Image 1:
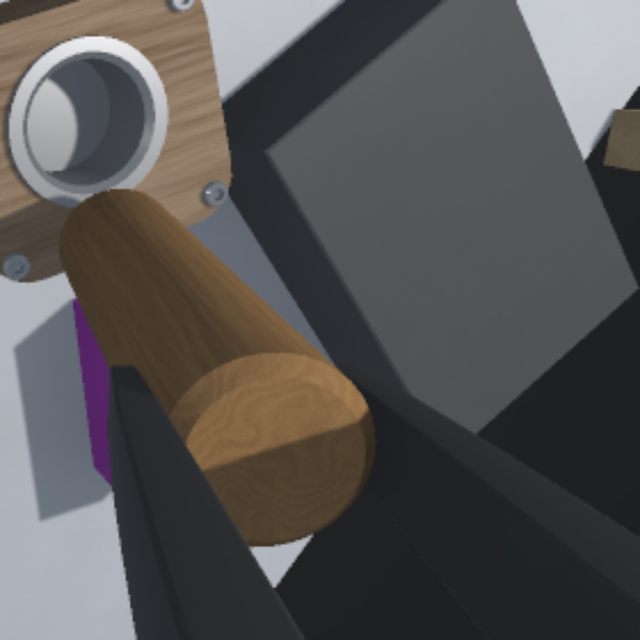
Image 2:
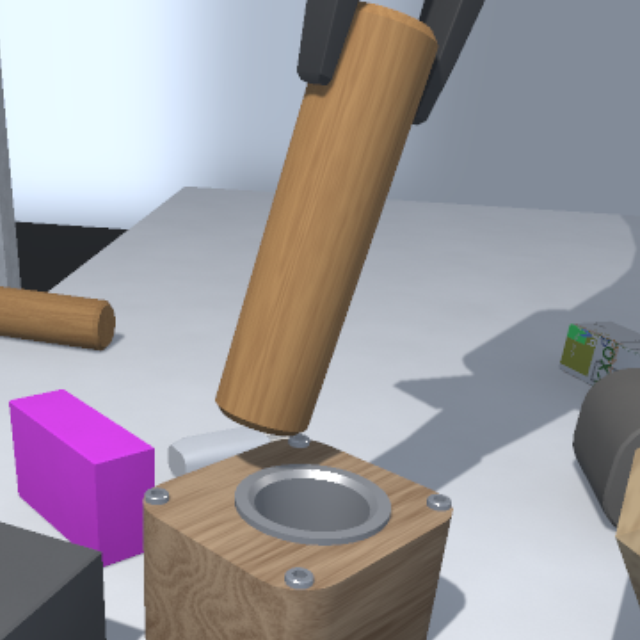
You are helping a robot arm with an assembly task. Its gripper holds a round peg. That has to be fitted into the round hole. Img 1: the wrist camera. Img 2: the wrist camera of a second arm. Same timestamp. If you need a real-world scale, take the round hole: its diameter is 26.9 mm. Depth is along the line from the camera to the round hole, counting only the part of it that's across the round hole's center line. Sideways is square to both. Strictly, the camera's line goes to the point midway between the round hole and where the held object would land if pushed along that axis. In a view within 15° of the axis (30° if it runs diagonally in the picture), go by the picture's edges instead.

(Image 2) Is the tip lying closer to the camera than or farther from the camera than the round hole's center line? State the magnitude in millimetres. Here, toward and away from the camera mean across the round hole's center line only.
18.3 mm farther

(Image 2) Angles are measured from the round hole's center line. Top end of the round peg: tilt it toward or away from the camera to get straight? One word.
toward

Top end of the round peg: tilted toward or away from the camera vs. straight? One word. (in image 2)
away

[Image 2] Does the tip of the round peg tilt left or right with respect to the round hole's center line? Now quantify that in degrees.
13 degrees left

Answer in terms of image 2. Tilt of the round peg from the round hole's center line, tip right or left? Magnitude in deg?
13 degrees left

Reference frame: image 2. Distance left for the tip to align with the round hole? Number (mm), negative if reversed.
-14.1

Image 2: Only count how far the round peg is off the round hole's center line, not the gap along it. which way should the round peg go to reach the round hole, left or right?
right
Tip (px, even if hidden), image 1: [115, 243]
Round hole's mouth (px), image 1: [90, 124]
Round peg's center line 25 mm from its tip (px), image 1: [143, 281]
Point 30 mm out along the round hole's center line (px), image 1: [164, 147]
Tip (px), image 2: [259, 420]
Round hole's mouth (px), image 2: [312, 498]
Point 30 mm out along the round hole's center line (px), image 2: [325, 374]
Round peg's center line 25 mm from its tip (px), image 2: [291, 320]
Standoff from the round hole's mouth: 10.6 mm
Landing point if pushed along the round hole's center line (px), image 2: [256, 459]
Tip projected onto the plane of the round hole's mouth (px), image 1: [92, 230]
